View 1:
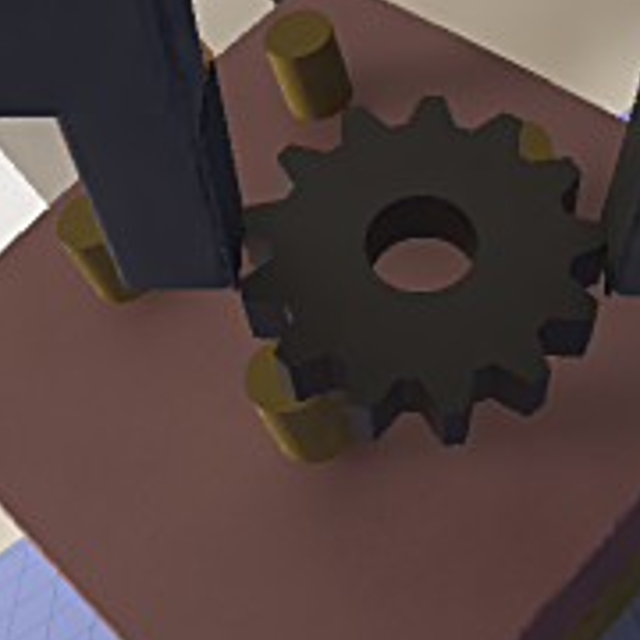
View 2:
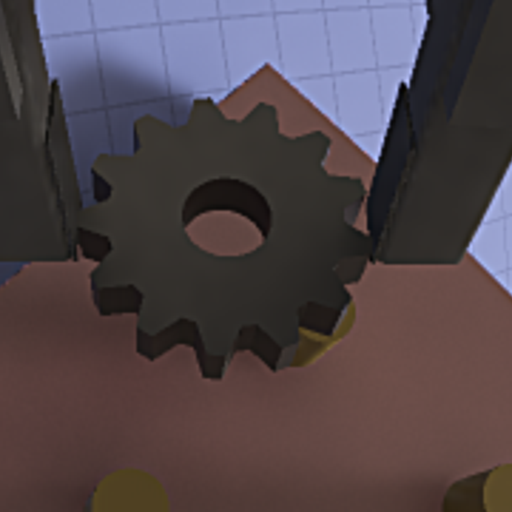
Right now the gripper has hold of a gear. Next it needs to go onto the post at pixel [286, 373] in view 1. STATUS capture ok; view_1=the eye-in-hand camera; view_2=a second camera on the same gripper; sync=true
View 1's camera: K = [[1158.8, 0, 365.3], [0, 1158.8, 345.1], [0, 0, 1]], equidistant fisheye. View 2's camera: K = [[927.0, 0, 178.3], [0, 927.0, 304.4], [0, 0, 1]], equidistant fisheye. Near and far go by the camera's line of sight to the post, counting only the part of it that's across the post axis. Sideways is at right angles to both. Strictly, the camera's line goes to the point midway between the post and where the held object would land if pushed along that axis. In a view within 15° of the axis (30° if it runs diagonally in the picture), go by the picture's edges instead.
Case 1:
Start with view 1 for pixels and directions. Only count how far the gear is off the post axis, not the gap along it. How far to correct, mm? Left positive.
22 mm

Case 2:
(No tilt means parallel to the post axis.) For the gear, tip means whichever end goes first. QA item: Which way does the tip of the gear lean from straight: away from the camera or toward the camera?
The tip leans 8° away from the camera.

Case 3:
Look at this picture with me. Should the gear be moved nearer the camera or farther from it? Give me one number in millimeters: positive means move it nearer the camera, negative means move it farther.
-10 mm

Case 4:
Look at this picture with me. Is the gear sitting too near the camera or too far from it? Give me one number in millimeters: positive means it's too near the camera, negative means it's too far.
+10 mm

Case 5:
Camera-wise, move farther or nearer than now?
Farther

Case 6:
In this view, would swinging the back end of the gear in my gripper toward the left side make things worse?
No
